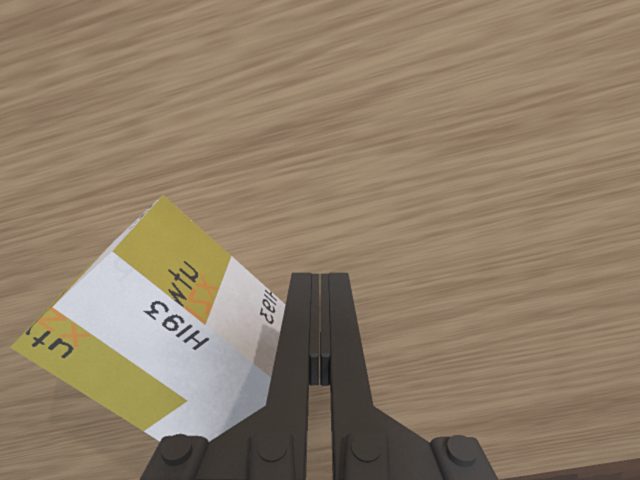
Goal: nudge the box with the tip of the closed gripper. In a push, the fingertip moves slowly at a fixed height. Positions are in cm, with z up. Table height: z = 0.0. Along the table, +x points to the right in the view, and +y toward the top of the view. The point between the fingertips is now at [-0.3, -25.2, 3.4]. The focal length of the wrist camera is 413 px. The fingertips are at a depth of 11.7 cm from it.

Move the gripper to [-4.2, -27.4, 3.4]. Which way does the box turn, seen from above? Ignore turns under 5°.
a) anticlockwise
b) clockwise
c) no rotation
c

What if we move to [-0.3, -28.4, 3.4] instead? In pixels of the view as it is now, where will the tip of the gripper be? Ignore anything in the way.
[320, 369]

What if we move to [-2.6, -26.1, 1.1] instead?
[252, 271]

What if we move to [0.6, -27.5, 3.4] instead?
[348, 349]

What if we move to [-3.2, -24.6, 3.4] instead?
[214, 270]

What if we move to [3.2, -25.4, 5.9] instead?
[467, 356]
